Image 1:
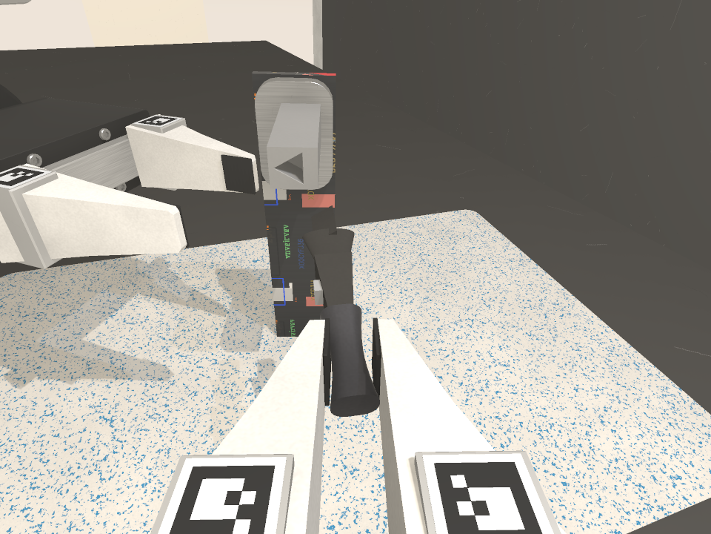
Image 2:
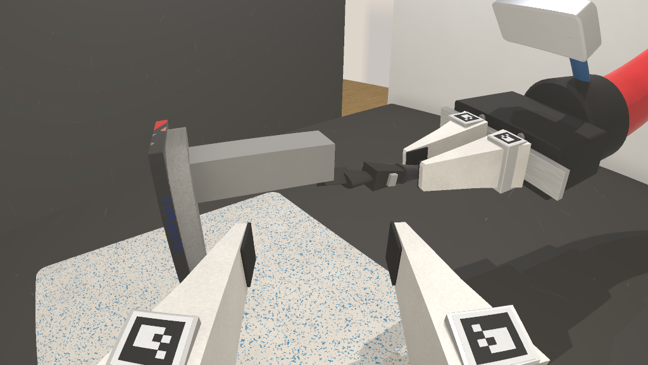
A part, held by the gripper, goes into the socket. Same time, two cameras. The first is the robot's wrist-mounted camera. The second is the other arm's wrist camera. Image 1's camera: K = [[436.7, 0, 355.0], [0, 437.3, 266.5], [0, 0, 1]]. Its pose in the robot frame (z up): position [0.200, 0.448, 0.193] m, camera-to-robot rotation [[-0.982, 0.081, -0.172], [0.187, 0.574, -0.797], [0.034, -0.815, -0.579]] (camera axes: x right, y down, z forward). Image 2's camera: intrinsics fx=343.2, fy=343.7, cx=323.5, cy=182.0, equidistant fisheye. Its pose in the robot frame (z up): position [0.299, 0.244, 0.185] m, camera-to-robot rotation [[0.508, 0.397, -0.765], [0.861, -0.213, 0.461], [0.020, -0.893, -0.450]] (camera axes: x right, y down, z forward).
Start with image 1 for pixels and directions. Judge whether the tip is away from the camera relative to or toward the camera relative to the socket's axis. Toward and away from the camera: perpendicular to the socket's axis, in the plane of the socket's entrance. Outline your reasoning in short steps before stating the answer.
Image 1: tip at [325, 215], socket at [293, 168]
Image 2: tip at [320, 180], socket at [325, 154]
Let g be the gap along the axis, d the offset away from image 1's camera, and s the offset to the right in image 1
s ≈ 12.4 mm
In image 1 it looks 13.5 mm out along the axis: 0.4 g + 0.91 d - 0.09 s = 13.5
In image 2 it looks -3.9 mm out along the axis: 0.93 g - 0.11 d - 0.35 s = -3.9
Solving: g = 2.3 mm, d = 15.1 mm
=> Away
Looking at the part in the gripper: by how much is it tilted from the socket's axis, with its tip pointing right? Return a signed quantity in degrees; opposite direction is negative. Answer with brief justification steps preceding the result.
Tip at [325, 215]
50 mm back along its center line: [342, 326]
If it were straight, that would be at [323, 308]
The difference has a component of 22.1 px right
At about 3.76 px/mm, that's 22.1 / 3.76 = 5.9 mm
Its rear end leans asin(5.9 / 50) = 7° that way, so its tip points left
=> -7
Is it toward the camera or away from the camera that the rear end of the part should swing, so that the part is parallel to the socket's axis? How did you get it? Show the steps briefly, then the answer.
Tip at [325, 215]
50 mm back along its center line: [342, 326]
If it were straight, that would be at [323, 308]
The difference has a component of 17.8 px away from the camera
At about 2.84 px/mm, that's 17.8 / 2.84 = 6.3 mm
Its rear end leans asin(6.3 / 50) = 7° that way, so its tip points toward the camera
=> Toward
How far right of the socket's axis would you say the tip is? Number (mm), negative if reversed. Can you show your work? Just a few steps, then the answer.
Tip at [325, 215], socket at [293, 168]
Gap along the axis ≈ 2.2 mm
Pushed straight in, it lands at [325, 212]
Its miss has a component of 36.1 px right
Scale that way ≈ 2.91 px/mm
Offset = 36.1 / 2.91 = 12.4 mm
=> 12.4
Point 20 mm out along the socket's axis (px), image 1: [288, 195]
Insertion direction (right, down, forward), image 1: [-0.05, -0.58, 0.81]
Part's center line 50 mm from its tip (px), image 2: [404, 173]
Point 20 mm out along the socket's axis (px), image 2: [370, 148]
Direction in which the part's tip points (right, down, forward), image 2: [-0.87, 0.07, -0.49]
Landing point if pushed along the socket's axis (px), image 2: [315, 180]
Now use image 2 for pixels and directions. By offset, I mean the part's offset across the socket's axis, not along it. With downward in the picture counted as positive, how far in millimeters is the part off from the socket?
+10.0 mm
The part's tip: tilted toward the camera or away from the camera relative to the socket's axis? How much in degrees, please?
Toward, 9 degrees
